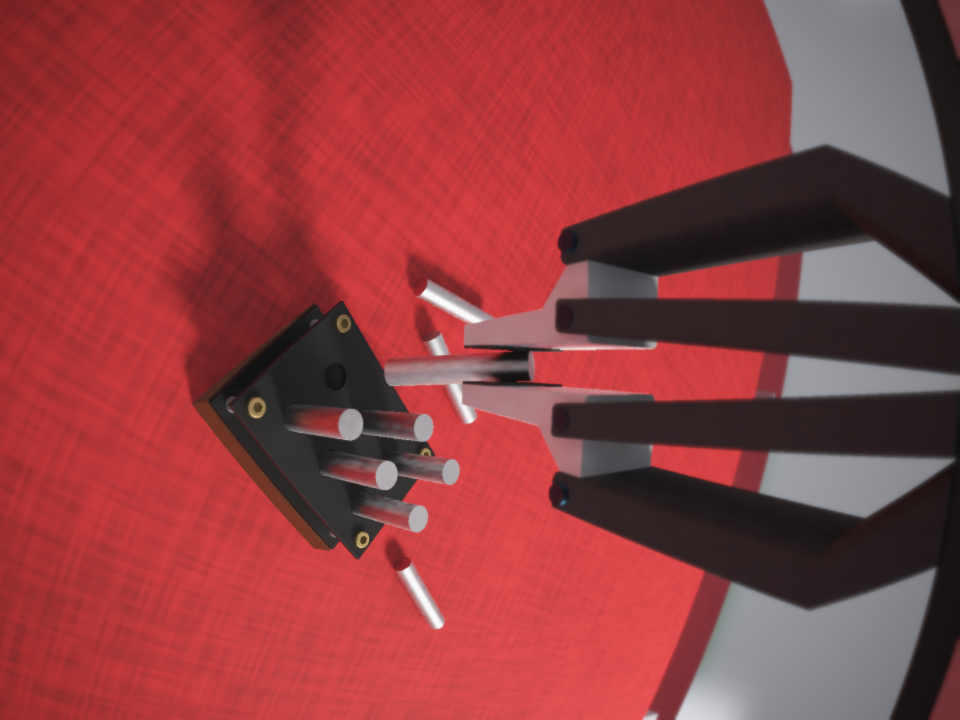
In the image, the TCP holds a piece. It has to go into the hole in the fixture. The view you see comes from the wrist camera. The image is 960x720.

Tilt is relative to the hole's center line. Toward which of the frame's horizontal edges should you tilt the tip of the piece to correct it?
Toward the top edge

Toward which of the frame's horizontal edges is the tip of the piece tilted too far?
Toward the bottom edge

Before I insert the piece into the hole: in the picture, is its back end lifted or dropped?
Lifted

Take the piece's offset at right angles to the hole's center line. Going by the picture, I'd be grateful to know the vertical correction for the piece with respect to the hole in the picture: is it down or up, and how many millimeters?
Down, 1.5 mm

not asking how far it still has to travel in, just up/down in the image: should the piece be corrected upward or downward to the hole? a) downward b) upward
a

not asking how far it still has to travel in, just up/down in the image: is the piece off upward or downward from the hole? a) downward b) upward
b

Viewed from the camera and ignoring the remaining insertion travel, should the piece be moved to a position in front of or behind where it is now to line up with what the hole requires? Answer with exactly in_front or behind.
in_front

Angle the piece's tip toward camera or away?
away

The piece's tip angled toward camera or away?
toward
